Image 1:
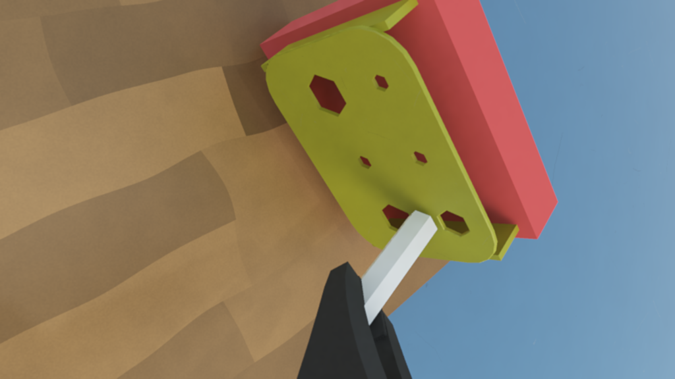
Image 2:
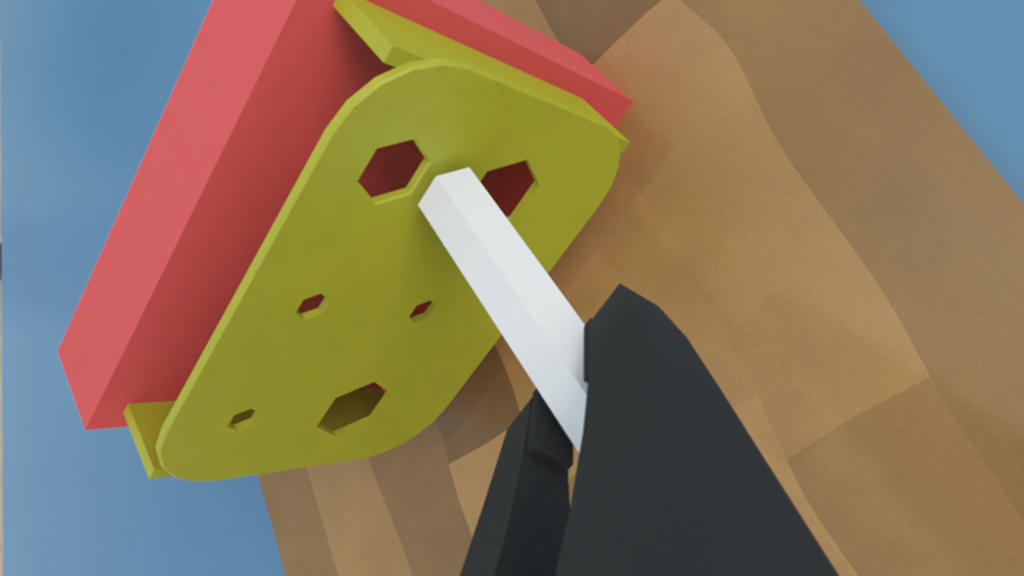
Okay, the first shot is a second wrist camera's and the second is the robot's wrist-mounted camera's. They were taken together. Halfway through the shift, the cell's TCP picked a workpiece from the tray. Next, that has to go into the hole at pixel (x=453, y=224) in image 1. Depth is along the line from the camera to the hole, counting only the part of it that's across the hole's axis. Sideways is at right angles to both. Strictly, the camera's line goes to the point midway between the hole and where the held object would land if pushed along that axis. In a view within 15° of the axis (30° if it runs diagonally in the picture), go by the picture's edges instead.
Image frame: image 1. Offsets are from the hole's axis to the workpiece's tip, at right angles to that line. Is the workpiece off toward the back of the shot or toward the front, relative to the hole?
Toward the back

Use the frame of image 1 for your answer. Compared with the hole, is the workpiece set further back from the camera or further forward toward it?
Further back

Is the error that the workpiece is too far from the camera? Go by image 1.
Yes

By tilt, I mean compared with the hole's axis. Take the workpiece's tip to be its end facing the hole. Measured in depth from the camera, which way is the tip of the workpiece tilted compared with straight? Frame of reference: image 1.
Away from the camera

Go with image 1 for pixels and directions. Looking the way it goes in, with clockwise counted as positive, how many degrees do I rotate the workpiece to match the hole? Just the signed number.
+3

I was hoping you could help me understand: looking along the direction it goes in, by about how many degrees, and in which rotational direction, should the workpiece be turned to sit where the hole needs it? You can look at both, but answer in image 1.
3° clockwise

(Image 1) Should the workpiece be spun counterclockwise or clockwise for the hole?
Clockwise

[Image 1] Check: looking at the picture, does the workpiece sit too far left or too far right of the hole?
Too far left

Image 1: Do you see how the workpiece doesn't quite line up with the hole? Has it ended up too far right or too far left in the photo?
It's ended up too far left.
